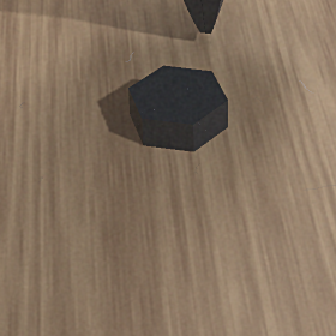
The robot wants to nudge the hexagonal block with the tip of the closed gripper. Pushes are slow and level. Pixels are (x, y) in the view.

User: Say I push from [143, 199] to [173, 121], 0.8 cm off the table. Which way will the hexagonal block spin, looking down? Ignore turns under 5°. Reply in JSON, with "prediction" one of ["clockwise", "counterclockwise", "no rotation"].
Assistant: {"prediction": "no rotation"}
